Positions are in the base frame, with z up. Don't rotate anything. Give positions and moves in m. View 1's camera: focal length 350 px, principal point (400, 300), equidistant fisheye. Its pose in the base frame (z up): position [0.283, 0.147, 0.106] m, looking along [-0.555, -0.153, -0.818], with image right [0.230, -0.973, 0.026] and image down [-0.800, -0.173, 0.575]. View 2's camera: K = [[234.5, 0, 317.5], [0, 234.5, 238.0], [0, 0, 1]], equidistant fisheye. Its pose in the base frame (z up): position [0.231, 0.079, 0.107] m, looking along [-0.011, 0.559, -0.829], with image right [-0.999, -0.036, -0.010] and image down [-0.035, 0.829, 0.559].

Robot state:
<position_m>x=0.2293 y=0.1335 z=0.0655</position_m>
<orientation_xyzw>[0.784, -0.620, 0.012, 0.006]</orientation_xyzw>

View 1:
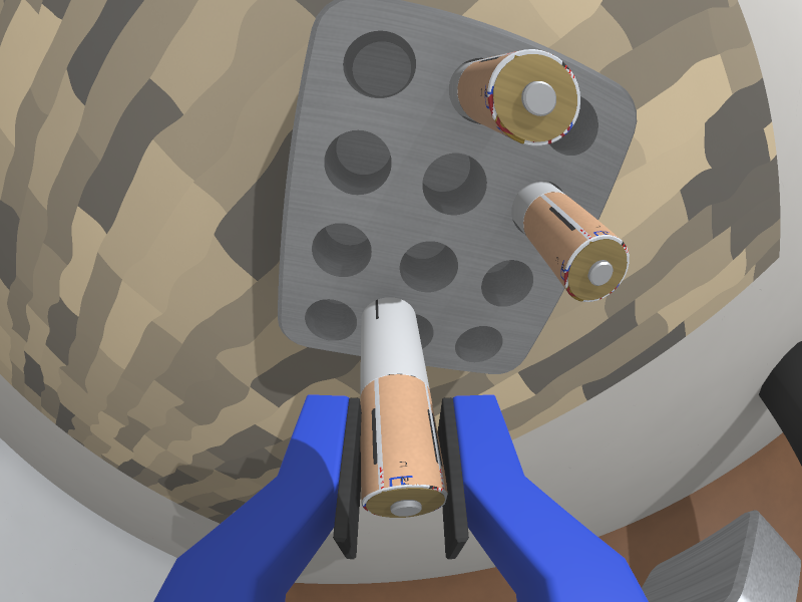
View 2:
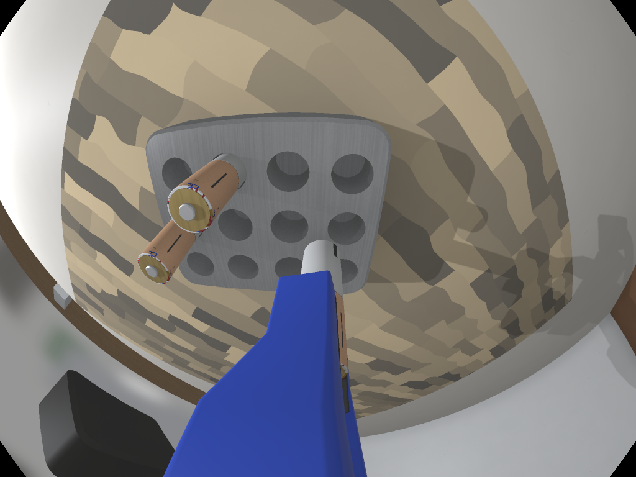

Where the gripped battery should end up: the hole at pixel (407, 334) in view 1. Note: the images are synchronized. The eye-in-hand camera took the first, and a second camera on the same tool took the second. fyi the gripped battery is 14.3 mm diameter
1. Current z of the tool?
0.0655 m
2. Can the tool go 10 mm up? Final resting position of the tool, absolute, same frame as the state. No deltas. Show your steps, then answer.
Now at x=0.2293 y=0.1335 z=0.0655
Move by x=0.0000 y=0.0000 z=0.0100
x: 0.2293 + 0.0000 = 0.2293
y: 0.1335 + 0.0000 = 0.1335
z: 0.0655 + 0.0100 = 0.0755
=> x=0.2293 y=0.1335 z=0.0755
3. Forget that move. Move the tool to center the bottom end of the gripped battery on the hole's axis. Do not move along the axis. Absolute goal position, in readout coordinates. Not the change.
x=0.2197 y=0.1256 z=0.0655
